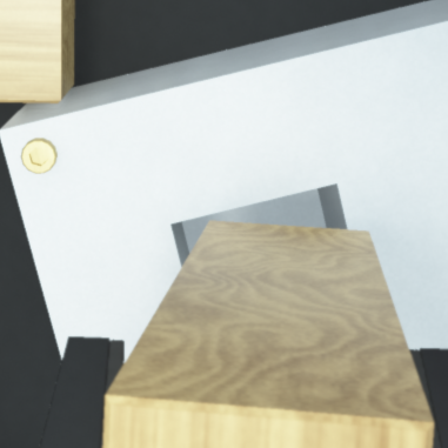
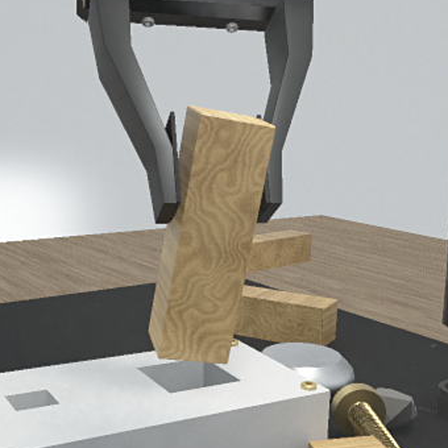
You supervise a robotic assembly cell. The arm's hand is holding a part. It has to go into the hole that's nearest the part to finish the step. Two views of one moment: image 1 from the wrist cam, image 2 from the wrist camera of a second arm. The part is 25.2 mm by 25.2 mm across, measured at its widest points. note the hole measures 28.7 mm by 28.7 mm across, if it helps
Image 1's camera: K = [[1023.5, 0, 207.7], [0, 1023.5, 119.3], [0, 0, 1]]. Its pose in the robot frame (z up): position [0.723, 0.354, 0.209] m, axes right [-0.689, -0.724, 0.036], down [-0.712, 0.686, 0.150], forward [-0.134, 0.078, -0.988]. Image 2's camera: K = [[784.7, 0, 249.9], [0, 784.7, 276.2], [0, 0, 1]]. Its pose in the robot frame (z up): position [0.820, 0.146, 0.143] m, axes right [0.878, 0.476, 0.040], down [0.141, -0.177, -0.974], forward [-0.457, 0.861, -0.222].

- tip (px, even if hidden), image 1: (284, 303)
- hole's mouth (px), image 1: (273, 283)
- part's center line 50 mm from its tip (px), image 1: (273, 411)
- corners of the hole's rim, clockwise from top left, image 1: (170, 223), (337, 183), (373, 342), (210, 382)
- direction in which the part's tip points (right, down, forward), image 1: [0.10, -0.06, 0.99]
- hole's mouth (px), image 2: (188, 374)
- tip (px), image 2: (186, 348)
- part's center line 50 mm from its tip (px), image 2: (211, 216)
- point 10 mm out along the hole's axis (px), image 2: (188, 348)
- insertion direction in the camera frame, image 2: [-0.04, 0.97, 0.22]
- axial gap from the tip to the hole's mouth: 10.1 mm
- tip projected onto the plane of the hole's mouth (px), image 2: (186, 374)
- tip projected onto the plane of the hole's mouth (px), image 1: (277, 283)
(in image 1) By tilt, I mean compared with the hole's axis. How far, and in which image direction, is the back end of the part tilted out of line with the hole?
6° to the left
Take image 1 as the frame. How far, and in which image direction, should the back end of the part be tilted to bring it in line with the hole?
6° to the right
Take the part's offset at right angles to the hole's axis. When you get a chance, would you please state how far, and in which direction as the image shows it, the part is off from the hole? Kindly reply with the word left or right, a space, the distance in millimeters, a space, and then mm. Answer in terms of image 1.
right 0.8 mm
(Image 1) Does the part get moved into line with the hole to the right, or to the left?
left
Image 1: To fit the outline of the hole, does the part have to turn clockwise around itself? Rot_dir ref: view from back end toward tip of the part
no
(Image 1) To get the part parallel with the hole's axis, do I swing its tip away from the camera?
no
